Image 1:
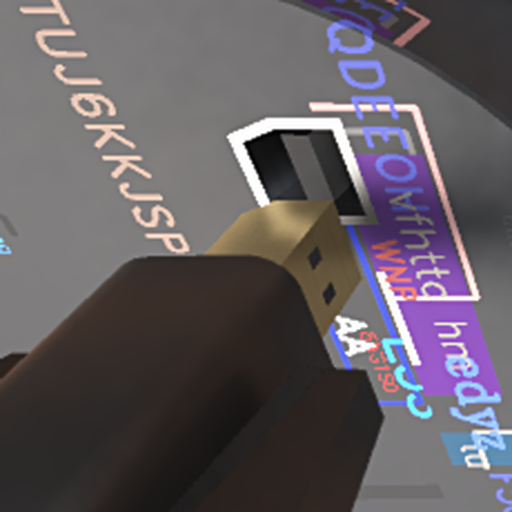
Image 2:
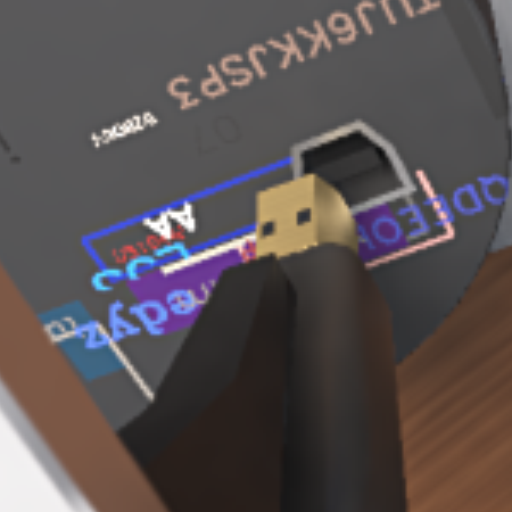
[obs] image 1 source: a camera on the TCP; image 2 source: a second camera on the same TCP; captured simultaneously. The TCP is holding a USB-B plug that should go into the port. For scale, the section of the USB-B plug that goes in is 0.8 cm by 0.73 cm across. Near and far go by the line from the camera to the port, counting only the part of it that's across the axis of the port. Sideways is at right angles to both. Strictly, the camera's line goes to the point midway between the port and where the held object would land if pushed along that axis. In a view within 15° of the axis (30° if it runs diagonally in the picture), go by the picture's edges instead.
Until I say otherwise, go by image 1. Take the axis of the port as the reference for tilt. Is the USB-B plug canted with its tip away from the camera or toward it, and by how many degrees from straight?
Tip away from the camera, 4°
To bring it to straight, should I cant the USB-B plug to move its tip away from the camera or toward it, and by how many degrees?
Tip toward the camera, 4°
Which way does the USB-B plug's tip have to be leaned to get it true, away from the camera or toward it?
Toward
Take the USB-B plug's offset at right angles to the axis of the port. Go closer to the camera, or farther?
Closer.
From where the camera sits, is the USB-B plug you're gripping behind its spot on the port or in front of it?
Behind
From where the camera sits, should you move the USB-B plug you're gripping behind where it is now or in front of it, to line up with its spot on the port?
In front
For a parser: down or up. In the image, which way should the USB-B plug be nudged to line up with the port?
up
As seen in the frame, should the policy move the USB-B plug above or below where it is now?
Above
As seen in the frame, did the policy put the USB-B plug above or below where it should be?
Below
